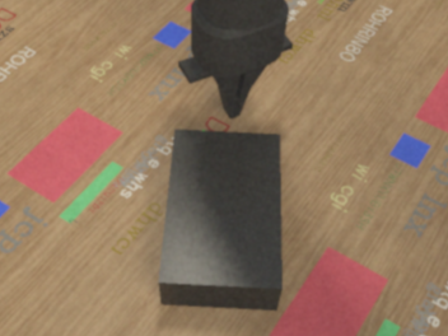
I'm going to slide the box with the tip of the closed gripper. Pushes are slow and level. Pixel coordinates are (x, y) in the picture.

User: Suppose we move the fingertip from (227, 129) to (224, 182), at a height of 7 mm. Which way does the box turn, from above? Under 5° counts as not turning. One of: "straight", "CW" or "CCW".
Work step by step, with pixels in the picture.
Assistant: In the picture, it goes mostly down.
The center of mass is at (223, 215). Projected to the push's height, it's at (222, 223).
The push's line passes through the center of mass.
Pushing down, through the center of mass, slides it with almost no turn.
Answer: straight
